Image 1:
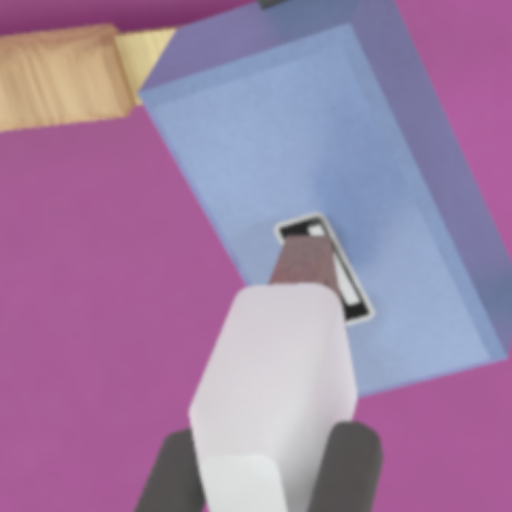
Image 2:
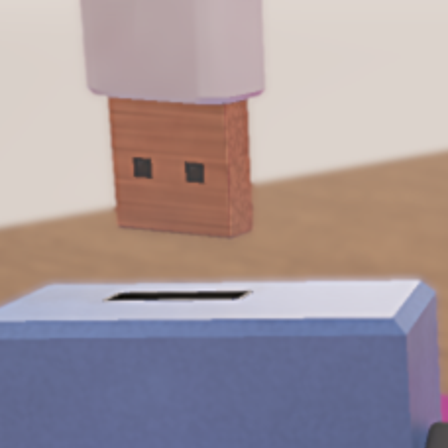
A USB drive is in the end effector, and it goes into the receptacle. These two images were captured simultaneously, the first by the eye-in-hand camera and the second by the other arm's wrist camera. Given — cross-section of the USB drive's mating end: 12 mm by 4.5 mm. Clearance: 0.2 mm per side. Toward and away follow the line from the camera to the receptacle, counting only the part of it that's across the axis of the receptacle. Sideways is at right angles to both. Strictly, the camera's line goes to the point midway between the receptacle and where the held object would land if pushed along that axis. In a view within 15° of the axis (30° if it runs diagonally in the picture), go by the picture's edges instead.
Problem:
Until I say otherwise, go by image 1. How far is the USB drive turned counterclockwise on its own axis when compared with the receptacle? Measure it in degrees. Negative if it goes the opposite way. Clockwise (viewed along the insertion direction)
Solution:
-16
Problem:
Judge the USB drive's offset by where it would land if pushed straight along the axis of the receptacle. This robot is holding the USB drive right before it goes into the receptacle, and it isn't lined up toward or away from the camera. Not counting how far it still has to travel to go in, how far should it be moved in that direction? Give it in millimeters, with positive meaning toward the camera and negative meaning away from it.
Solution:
-2.1 mm
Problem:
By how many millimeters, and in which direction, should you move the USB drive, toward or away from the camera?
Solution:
2.1 mm away from the camera
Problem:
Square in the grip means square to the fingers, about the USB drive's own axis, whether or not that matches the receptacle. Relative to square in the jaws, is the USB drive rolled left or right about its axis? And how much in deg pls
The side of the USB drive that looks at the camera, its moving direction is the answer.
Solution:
0 degrees
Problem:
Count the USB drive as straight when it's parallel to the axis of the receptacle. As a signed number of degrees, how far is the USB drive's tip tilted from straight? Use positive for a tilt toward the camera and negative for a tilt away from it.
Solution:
-5°
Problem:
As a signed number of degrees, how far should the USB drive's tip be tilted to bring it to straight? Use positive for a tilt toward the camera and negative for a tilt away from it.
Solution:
+5°
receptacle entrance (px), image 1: (325, 271)
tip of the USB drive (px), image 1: (317, 288)
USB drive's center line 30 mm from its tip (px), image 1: (262, 453)
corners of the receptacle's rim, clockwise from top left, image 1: (276, 227), (319, 215), (371, 314), (330, 326)
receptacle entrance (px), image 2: (178, 296)
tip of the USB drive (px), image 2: (185, 229)
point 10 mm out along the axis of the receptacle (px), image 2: (168, 187)
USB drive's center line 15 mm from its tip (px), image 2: (175, 59)
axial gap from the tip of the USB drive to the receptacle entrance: 6.3 mm
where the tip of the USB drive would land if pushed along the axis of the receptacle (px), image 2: (191, 298)
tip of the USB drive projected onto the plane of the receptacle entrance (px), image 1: (329, 256)
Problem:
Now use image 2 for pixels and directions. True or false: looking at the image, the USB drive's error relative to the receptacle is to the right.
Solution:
True
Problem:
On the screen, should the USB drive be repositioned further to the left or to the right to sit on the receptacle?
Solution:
It should be repositioned further to the left.
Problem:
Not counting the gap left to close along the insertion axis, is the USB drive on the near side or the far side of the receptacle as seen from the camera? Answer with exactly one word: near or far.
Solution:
near
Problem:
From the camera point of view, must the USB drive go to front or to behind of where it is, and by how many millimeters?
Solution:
To behind, 1.7 mm
